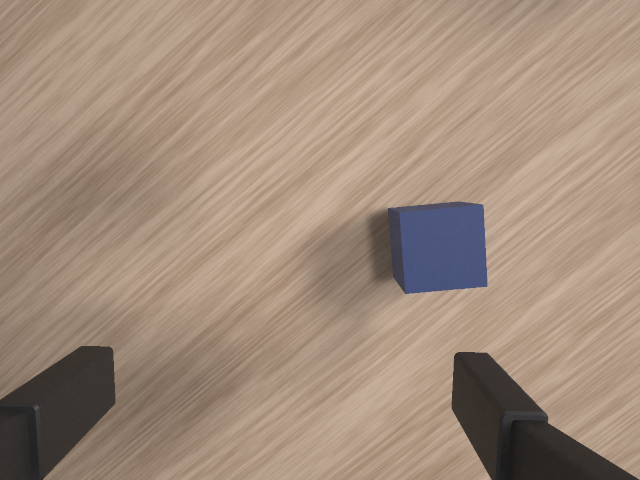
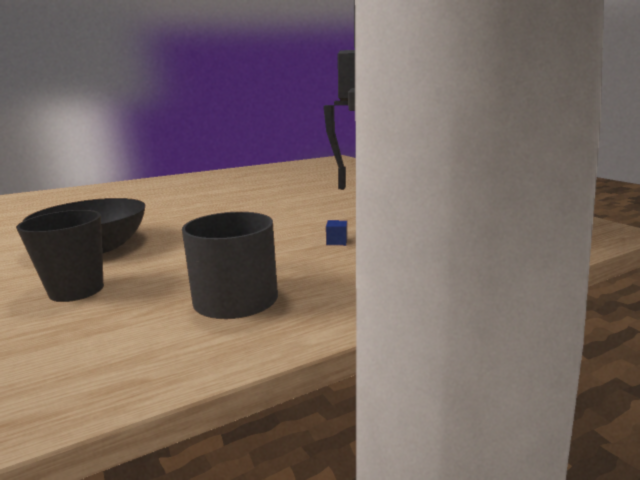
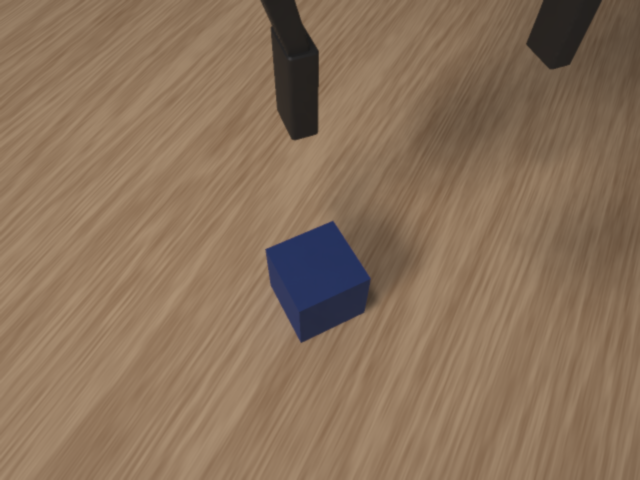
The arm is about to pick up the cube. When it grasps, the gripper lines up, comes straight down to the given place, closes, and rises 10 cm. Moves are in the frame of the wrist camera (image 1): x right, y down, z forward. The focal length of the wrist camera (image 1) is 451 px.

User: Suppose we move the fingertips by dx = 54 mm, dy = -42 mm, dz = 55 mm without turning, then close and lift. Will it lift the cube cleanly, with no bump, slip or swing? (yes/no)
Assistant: yes

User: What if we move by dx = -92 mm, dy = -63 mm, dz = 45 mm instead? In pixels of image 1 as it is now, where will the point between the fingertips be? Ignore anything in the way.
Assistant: (32, 161)

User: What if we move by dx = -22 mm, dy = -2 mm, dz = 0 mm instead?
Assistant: (197, 370)

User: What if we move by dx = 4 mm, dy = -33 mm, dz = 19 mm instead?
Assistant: (302, 248)

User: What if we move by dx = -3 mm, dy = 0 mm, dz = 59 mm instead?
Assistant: (287, 331)
